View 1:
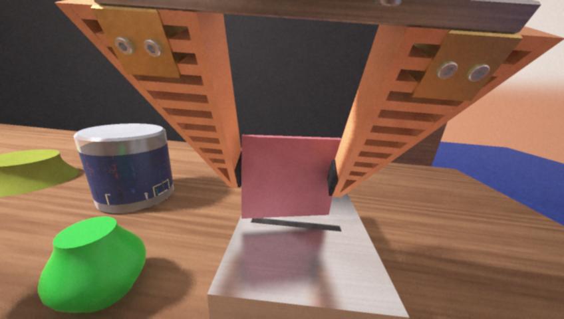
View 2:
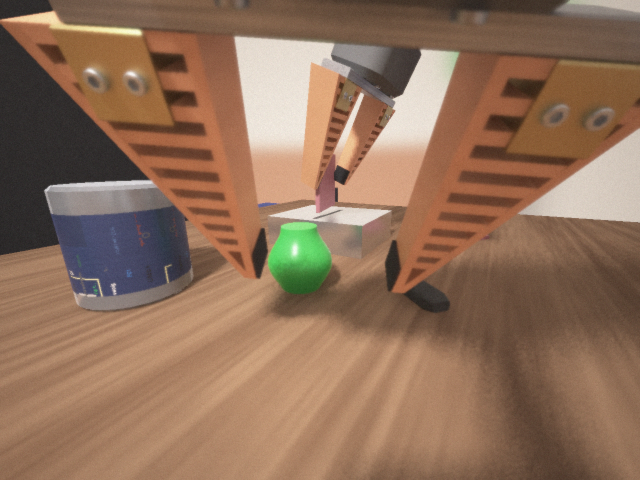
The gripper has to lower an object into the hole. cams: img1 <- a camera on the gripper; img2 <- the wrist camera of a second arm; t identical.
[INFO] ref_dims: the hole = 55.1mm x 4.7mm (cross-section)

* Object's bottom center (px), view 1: (286, 215)
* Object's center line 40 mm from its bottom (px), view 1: (292, 153)
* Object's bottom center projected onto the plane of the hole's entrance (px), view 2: (326, 214)
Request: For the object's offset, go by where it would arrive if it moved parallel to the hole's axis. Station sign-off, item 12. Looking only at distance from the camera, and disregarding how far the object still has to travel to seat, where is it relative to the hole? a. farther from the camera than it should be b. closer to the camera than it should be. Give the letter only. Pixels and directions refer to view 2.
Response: b
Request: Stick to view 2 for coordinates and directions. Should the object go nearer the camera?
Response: No
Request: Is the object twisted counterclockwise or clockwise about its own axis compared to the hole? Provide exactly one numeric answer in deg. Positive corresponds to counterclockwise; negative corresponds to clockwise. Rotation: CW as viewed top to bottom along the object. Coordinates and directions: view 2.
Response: +13
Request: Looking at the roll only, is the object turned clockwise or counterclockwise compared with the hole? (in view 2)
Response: Counterclockwise
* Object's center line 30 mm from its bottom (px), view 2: (326, 175)
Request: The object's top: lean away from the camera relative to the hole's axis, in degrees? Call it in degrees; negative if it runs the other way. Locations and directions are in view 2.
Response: 0
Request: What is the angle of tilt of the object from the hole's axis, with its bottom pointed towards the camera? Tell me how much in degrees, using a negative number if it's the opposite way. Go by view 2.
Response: 0
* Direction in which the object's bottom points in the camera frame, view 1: [-0.08, 0.94, 0.35]
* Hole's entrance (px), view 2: (329, 213)
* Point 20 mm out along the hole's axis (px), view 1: (298, 196)
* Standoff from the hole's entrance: 6.1 mm
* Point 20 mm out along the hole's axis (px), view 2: (329, 192)
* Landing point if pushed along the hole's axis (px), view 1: (285, 223)
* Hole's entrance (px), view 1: (295, 224)
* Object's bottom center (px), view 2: (326, 208)
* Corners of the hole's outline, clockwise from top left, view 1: (252, 217), (339, 226), (341, 231), (250, 222)
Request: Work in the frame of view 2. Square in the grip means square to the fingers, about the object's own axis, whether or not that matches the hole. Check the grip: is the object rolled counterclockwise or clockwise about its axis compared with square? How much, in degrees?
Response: Counterclockwise, 13°
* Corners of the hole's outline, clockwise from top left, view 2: (311, 218), (339, 209), (343, 209), (316, 219)
